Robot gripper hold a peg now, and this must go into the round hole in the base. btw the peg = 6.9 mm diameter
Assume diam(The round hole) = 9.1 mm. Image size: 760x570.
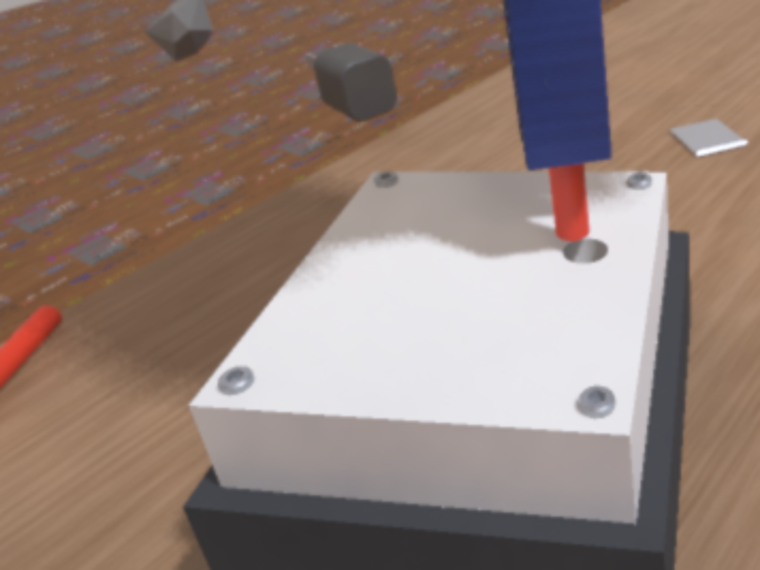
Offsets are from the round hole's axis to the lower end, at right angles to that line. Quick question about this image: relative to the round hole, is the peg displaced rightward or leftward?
It's displaced leftward.
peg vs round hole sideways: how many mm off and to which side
2.1 mm, left
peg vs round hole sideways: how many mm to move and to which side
2.1 mm, right
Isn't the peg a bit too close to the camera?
No
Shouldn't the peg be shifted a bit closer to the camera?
Yes
